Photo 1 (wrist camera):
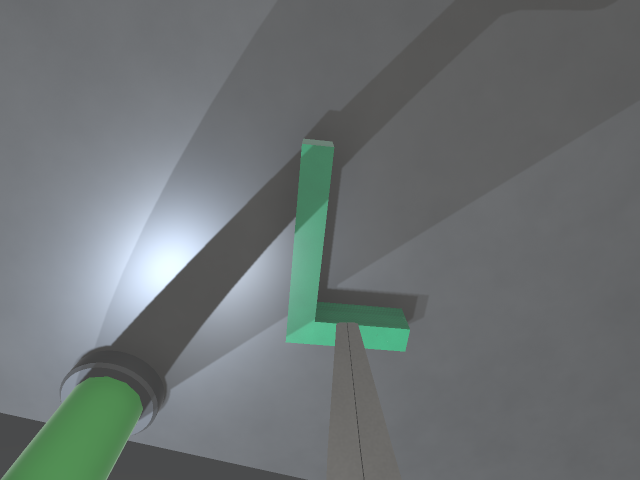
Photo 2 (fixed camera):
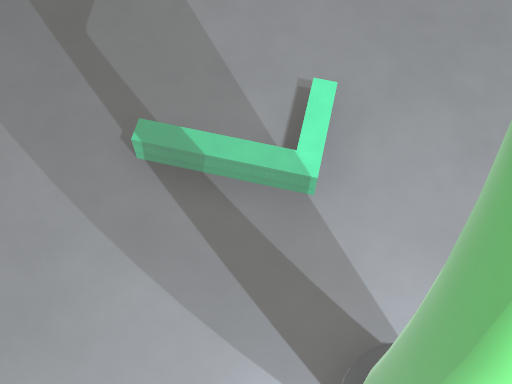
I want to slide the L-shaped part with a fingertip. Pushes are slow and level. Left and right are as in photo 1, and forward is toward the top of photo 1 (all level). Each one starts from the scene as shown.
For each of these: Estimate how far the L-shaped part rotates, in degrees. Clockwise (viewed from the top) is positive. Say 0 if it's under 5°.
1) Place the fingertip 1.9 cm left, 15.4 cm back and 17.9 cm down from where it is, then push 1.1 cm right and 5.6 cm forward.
0
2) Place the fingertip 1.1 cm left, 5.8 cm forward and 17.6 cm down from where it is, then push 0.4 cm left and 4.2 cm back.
0
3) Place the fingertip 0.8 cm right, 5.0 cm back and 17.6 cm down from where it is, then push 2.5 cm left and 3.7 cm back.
0
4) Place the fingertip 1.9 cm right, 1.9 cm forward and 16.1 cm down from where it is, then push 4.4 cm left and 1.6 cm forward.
-13
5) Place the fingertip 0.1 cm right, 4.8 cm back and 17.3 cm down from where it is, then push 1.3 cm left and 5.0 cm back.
0
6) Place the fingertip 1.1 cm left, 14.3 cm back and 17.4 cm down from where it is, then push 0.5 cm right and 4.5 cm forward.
0
